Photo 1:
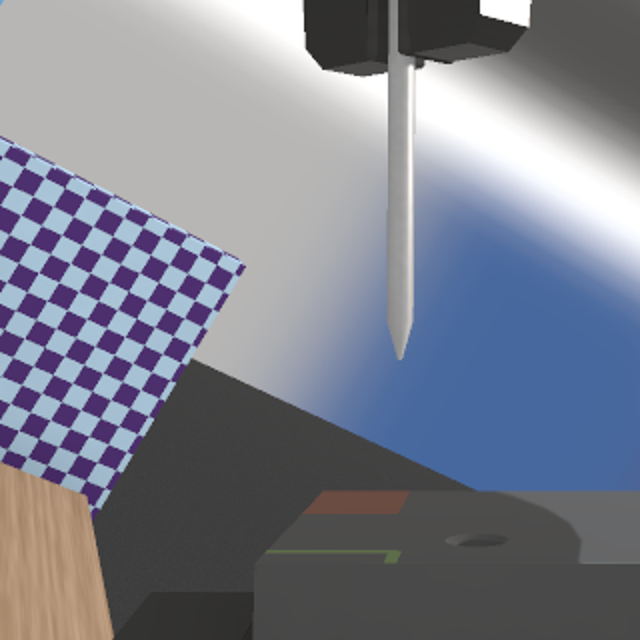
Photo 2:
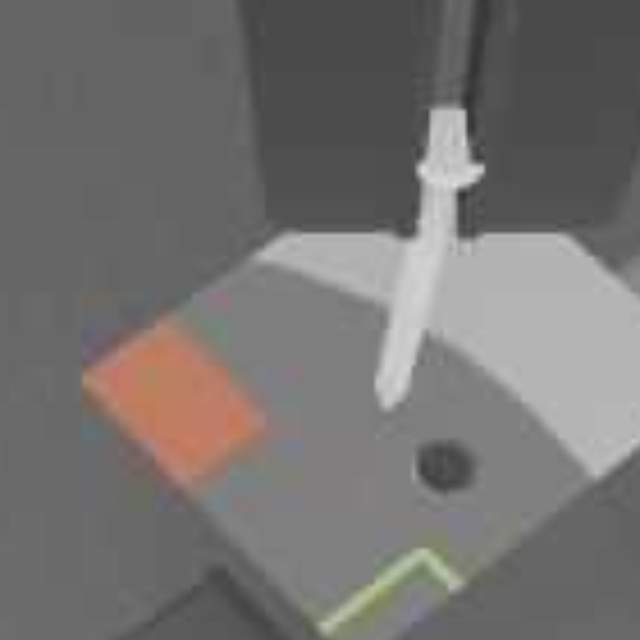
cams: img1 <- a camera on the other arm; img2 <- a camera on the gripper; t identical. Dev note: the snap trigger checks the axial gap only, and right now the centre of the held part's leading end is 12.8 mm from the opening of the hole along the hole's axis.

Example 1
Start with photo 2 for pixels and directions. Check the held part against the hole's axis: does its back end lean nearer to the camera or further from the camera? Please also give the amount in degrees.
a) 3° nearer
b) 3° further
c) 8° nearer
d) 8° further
a

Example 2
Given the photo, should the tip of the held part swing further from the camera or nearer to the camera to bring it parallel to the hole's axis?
nearer

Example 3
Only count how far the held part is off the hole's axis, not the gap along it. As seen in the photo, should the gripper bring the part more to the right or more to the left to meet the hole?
It should bring it more to the right.

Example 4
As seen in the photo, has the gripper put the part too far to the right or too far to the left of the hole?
It has put it too far to the left.

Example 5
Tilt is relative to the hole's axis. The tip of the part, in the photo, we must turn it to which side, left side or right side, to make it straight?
right

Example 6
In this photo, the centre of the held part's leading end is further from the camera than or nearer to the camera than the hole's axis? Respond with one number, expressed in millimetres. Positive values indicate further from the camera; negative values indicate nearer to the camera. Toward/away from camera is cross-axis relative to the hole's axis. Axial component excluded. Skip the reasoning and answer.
-4.1

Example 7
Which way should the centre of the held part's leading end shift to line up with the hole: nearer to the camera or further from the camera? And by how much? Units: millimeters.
further, 4.1 mm

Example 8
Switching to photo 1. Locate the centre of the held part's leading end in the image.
[399, 360]

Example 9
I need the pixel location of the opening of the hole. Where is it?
[477, 540]

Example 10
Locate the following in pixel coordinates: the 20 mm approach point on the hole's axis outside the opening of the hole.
[478, 262]

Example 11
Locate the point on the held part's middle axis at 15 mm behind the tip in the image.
[401, 157]

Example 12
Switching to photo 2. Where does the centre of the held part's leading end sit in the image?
[385, 408]

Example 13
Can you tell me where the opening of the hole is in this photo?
[444, 464]

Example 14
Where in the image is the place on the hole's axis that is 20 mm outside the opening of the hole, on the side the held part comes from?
[469, 297]

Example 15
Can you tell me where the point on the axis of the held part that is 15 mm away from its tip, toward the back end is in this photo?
[416, 284]

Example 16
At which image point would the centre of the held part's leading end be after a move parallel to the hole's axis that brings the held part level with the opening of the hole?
[375, 508]

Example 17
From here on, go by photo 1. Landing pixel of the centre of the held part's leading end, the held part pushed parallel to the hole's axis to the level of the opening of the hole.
[397, 538]
